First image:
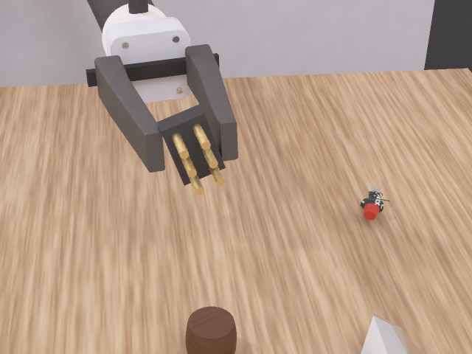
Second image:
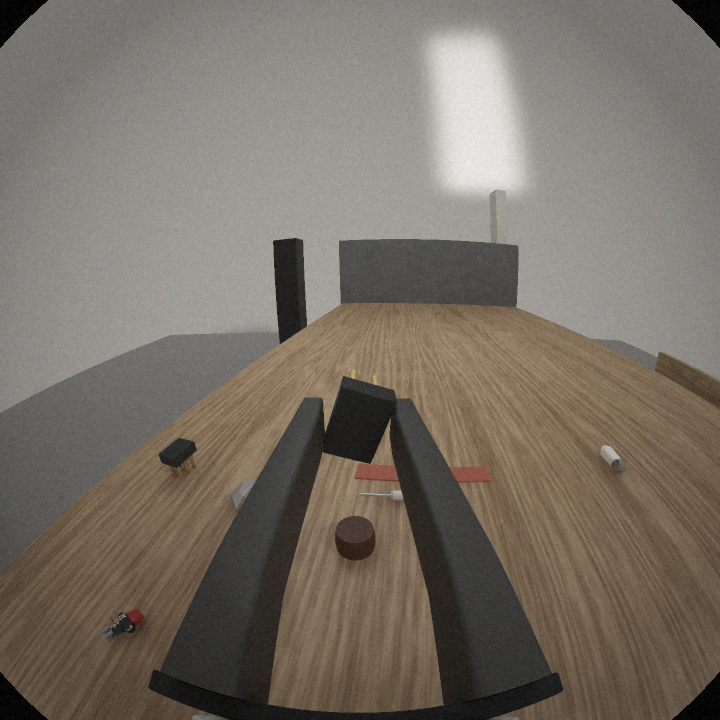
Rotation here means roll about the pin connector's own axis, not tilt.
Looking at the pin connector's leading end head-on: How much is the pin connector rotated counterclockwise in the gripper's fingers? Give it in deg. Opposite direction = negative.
16.6

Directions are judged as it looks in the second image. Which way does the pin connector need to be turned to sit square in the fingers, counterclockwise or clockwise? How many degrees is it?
Counterclockwise, 16.6 degrees

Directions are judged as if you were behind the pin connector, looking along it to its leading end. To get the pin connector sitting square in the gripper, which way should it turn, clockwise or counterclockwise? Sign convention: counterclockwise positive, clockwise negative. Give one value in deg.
16.6
